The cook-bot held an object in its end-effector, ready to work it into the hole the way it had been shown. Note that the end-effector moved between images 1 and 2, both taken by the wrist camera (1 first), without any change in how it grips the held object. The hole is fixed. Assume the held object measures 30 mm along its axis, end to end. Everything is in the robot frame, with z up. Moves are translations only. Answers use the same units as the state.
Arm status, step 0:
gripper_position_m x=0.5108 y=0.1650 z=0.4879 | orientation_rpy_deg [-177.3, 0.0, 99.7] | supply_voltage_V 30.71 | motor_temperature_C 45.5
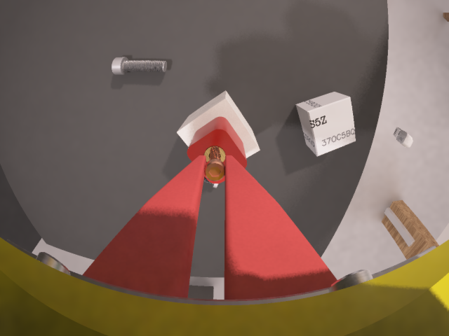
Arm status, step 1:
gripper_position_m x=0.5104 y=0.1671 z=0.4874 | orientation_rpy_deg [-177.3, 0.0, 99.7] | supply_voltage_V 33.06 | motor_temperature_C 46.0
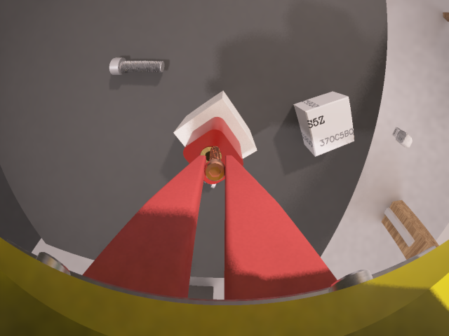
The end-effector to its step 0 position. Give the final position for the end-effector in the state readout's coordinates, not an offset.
x=0.5108 y=0.1650 z=0.4879

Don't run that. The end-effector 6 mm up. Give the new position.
x=0.5104 y=0.1671 z=0.4934
